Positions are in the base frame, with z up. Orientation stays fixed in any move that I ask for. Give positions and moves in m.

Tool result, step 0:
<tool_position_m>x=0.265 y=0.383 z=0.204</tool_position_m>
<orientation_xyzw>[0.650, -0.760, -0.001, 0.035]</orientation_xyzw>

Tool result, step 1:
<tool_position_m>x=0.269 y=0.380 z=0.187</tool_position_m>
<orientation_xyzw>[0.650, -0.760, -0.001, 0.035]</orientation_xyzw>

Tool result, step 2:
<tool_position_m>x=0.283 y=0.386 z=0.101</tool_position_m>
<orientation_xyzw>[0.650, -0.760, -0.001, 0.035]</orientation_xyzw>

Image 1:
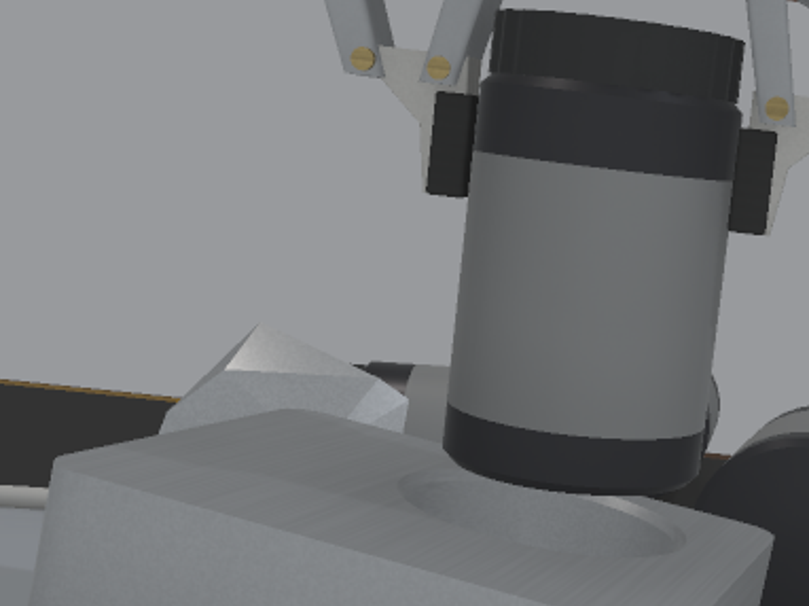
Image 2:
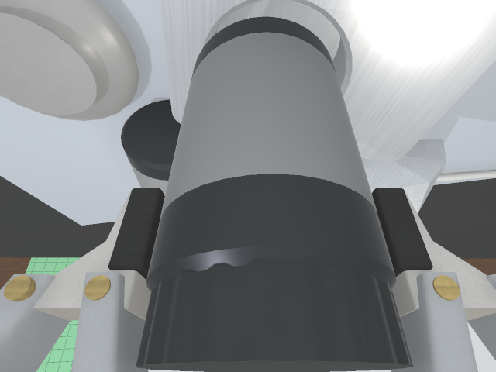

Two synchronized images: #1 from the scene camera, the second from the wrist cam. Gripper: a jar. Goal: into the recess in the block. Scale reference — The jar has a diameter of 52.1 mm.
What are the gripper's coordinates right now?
x=0.283 y=0.386 z=0.101
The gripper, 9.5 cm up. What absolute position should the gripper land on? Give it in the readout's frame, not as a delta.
x=0.283 y=0.386 z=0.196
